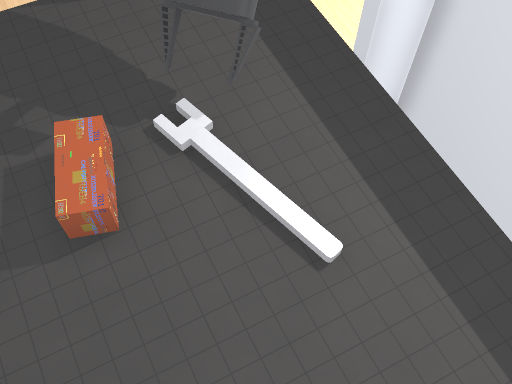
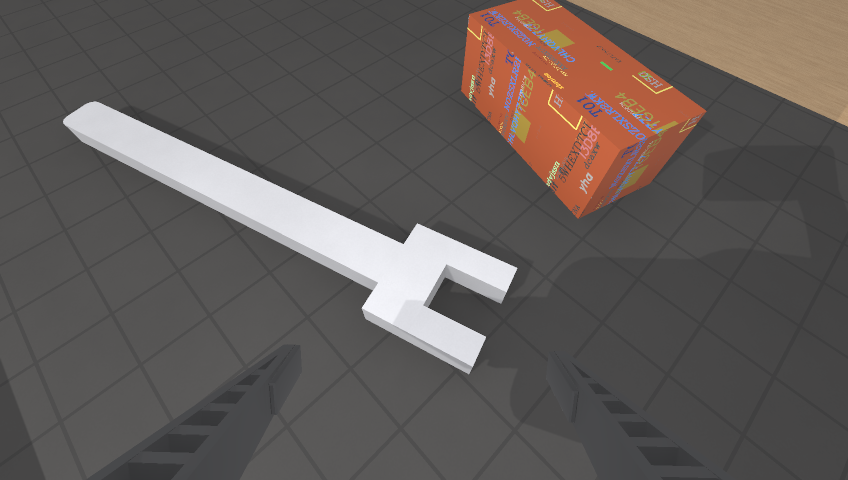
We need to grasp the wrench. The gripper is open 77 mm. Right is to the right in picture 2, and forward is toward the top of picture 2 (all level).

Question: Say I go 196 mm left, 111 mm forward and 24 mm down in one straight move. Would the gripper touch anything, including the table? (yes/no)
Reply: no
